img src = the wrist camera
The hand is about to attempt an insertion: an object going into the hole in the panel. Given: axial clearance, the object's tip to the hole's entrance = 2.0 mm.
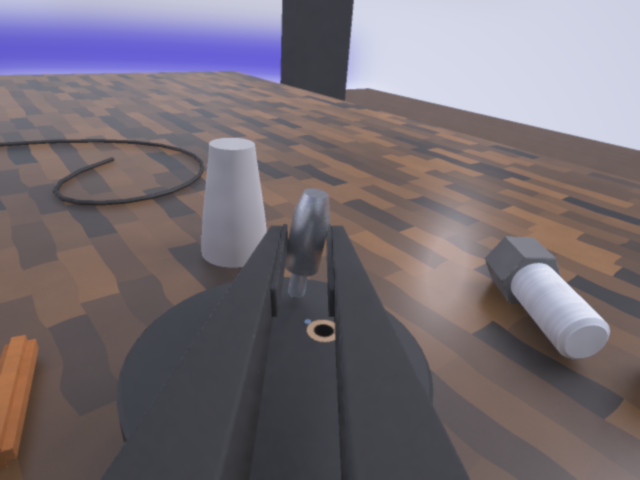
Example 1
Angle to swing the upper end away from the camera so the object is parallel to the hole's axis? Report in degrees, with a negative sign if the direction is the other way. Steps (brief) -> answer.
If it were straight, the object would be seen about 55° from end-on
It's seen about 55° from end-on
Its upper end leans 55 - 55 = 0°
Answer: 0
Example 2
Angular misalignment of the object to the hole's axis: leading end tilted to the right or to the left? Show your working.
Leading end at (295, 294)
30 mm back along its center line: (312, 212)
If it were straight, that would be at (299, 210)
The difference has a component of 12.6 px to the right
At about 3.38 px/mm, that's 12.6 / 3.38 = 3.7 mm
Its upper end leans asin(3.7 / 30) = 7° that way, so its leading end points to the left
Answer: Left
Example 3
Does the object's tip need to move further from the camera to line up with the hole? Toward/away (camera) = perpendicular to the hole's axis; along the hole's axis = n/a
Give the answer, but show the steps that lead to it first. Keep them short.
Leading end at (295, 294), hole at (323, 330)
Gap along the axis ≈ 2.0 mm
Pushed straight in, it lands at (295, 299)
Its miss has a component of 29.0 px further from the camera
Scale that way ≈ 1.95 px/mm
Offset = 29.0 / 1.95 = 14.9 mm
Answer: No
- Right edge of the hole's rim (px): (334, 331)
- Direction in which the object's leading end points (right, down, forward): [-0.19, 0.87, 0.46]
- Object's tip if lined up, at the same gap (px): (324, 325)
